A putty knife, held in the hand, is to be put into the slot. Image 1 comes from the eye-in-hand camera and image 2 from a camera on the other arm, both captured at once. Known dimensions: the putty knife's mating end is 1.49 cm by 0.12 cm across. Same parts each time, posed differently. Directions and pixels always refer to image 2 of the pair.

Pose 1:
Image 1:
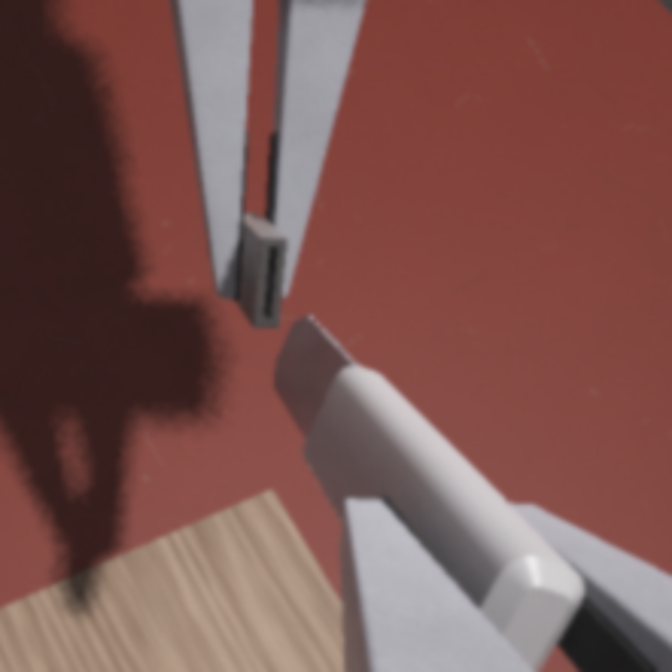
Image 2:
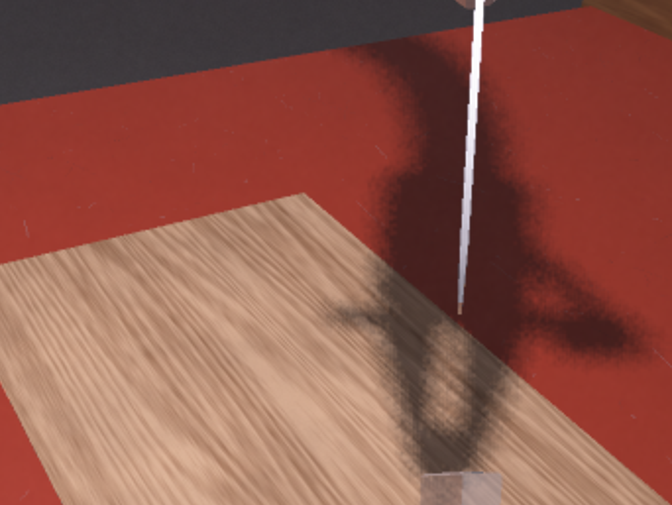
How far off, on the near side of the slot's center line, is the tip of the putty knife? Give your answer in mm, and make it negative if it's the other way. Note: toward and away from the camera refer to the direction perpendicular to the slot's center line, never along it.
-6.5

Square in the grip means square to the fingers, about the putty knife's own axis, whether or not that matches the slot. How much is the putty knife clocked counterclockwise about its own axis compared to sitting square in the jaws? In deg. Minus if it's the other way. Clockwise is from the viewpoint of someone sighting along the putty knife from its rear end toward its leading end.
-19

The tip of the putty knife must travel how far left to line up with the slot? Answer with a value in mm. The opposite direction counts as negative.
-1.3

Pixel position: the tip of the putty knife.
(460, 308)

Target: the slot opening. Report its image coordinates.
(458, 473)

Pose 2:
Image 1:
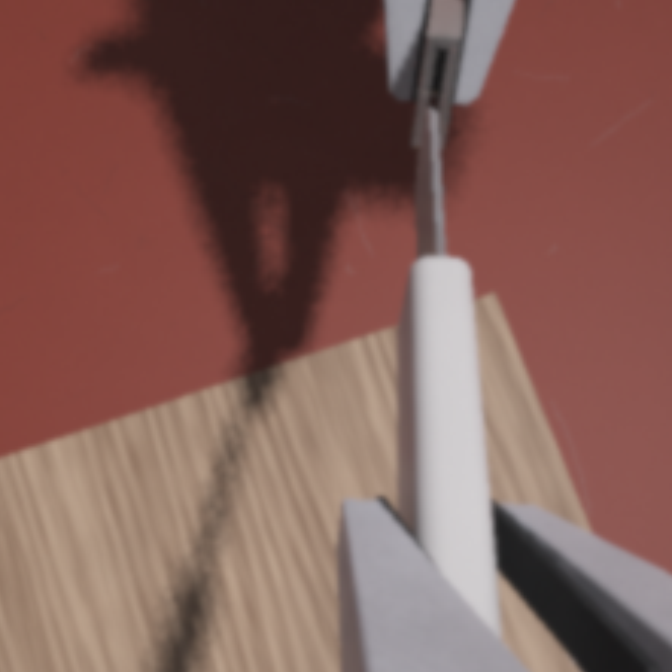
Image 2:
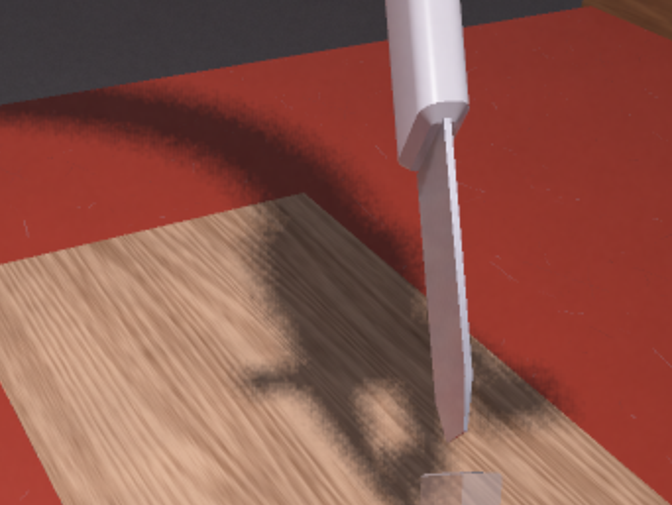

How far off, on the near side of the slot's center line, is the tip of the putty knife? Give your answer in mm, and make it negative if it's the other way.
-4.4

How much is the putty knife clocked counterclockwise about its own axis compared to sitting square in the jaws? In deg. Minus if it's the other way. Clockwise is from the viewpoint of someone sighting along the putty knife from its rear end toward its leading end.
+5

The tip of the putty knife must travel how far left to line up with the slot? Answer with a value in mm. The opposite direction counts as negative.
-0.6

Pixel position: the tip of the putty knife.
(456, 437)

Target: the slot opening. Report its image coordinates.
(458, 473)

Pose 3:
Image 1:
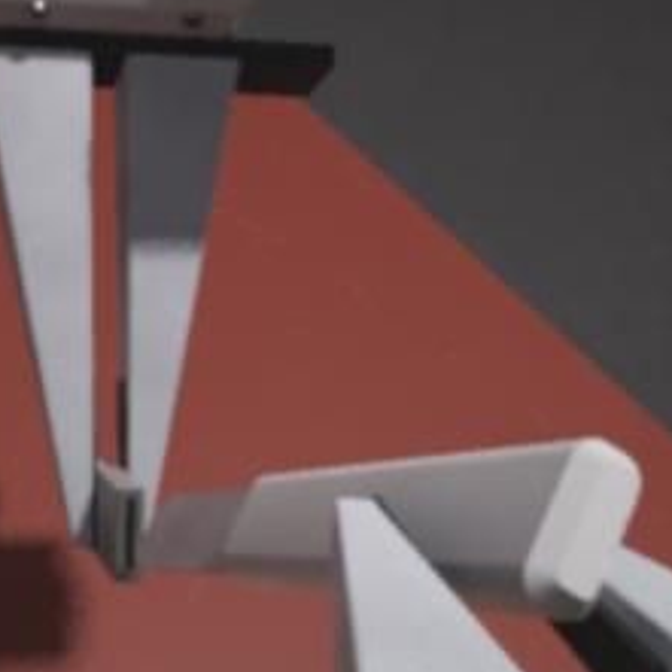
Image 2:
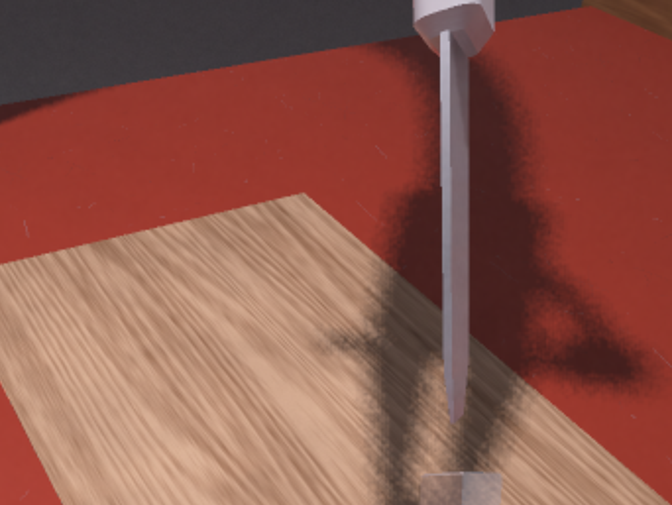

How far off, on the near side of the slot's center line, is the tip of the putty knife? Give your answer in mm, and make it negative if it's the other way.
+2.8

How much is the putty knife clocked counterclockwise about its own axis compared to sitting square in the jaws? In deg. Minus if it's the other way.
-26

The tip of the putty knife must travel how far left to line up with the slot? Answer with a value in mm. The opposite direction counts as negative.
-0.7

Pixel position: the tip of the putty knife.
(457, 418)

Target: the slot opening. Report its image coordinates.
(458, 473)
